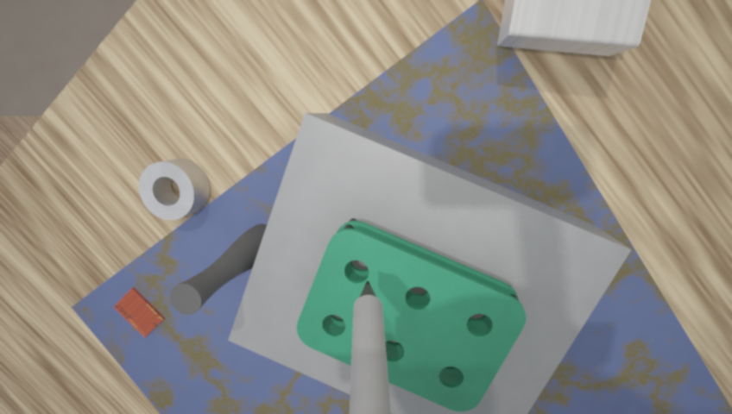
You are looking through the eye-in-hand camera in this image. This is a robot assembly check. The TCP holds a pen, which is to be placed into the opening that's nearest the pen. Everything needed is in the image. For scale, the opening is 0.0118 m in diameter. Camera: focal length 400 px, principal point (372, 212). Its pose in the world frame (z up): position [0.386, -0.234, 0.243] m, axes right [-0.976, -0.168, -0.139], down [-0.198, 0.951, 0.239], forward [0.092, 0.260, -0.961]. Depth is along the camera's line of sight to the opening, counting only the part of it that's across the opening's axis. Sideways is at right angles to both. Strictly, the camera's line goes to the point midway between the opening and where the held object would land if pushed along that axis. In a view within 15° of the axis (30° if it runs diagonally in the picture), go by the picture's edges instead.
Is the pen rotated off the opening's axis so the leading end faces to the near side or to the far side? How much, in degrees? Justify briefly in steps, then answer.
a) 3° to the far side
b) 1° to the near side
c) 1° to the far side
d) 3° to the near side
Leading end at (367, 281)
50 mm back along its center line: (369, 367)
If it were straight, that would be at (342, 350)
The difference has a component of 6.4 px to the far side
At about 2.92 px/mm, that's 6.4 / 2.92 = 2.2 mm
Its tail end leans asin(2.2 / 50) = 3° that way, so its leading end points to the near side
Answer: d

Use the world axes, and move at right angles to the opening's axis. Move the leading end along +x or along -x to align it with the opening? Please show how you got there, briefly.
Move right ≈ -6.3 mm, along [-0.98, 0.20, 0.00]
Move to the far side ≈ 7.4 mm, along [0.20, 0.98, 0.00]
x: -6.3 × -0.98 + 7.4 × 0.2 = 7.7 mm
Answer: +x

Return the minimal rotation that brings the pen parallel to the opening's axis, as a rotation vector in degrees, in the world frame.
[5, 10, 0]

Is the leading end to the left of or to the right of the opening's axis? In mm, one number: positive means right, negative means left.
6.3

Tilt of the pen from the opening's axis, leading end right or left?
Left

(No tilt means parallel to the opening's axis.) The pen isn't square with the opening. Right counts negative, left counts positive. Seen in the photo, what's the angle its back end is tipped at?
-11°

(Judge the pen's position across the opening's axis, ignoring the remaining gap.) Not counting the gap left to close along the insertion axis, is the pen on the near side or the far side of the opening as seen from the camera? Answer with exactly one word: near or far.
near

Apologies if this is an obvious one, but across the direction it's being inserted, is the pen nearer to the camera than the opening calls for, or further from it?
nearer
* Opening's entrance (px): (356, 271)
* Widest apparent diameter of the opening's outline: 25 px
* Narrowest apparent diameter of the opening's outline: 23 px
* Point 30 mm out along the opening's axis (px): (343, 300)
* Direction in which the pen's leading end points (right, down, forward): [-0.02, -0.35, 0.94]
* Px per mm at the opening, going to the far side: 2.0
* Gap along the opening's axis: 21.0 mm
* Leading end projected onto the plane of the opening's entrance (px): (374, 263)
